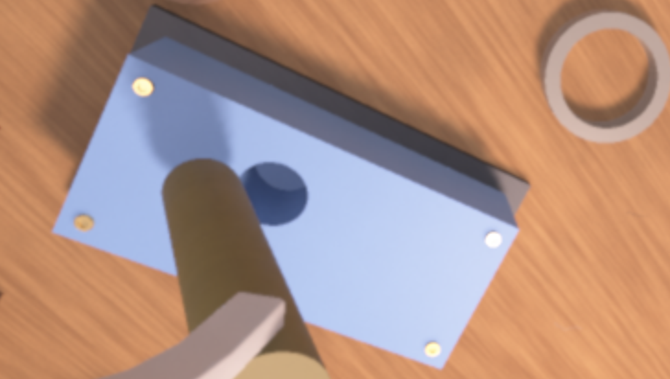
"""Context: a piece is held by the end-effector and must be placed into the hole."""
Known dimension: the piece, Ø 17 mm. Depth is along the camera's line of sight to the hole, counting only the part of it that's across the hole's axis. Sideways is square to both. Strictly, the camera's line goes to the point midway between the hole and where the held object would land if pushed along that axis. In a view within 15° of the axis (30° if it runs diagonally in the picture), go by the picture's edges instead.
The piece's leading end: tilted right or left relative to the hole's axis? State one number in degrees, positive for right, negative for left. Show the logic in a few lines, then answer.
Leading end at (203, 192)
50 mm back along its center line: (232, 283)
If it were straight, that would be at (136, 281)
The difference has a component of 83.7 px right
At about 6.09 px/mm, that's 83.7 / 6.09 = 13.7 mm
Its tail end leans asin(13.7 / 50) = 16° that way, so its leading end points left
So: -16

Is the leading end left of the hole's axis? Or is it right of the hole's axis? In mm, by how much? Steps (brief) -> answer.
Leading end at (203, 192), hole at (271, 194)
Gap along the axis ≈ 13.8 mm
Pushed straight in, it lands at (215, 175)
Its miss has a component of 58.3 px left
Scale that way ≈ 4.29 px/mm
Offset = 58.3 / 4.29 = 13.6 mm
So: left, 13.6 mm

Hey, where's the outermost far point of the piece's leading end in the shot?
(186, 223)

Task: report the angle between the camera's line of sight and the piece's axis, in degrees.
20°
